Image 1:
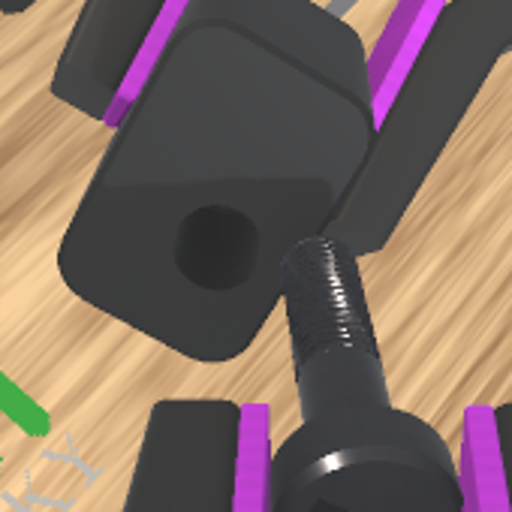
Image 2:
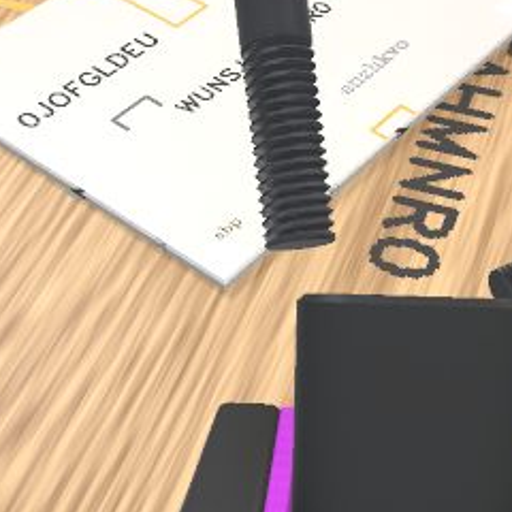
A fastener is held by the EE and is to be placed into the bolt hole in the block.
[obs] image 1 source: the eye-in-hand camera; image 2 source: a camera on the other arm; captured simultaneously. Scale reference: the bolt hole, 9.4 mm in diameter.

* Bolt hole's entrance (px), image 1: (217, 248)
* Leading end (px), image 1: (318, 268)
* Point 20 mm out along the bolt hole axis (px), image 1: (202, 323)
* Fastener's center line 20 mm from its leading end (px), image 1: (339, 376)
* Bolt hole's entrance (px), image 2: (384, 295)
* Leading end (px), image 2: (300, 245)
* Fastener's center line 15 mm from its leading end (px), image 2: (283, 103)
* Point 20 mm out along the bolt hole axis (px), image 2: (391, 112)
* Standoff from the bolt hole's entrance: 5.0 mm
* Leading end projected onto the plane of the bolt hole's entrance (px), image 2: (299, 292)
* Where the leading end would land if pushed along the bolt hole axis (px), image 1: (318, 250)
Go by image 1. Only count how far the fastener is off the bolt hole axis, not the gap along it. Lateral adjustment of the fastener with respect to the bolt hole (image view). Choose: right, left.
Left
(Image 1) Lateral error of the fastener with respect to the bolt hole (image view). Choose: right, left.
Right
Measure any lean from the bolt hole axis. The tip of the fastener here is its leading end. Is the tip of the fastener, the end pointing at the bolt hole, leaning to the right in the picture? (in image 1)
No
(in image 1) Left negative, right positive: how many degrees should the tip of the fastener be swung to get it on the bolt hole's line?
6°
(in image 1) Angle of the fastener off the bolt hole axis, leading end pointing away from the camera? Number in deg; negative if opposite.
-7
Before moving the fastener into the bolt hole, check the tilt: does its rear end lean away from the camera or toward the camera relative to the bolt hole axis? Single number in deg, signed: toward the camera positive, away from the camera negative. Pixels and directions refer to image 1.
-7
